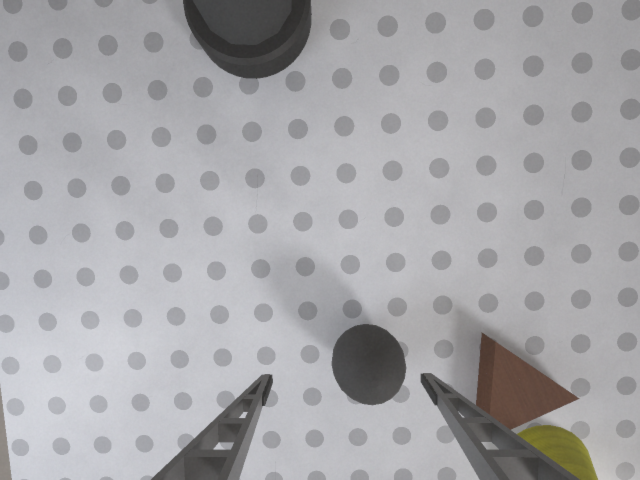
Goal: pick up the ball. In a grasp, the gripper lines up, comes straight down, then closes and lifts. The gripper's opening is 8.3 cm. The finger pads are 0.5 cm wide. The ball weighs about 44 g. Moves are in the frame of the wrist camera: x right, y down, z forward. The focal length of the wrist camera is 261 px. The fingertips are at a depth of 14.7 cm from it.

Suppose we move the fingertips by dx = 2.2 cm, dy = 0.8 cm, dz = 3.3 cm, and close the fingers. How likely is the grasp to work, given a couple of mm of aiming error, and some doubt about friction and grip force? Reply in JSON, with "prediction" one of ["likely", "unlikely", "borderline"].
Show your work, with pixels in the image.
Open fingertips: [313, 364] and [433, 363]
Their height above the table: 3.2 cm
Way in: clear.
The fingers overlap it by 2.0 cm from their tips.
Width at the pads: 4.9 cm
Once gripped, the pads press on it about 10° from head-on.
Weight: about 44 g
Center of mass: [367, 361], 0.2 cm horizontally from the middle of where it's gripped
The pads can hold that.
Answer: {"prediction": "likely"}
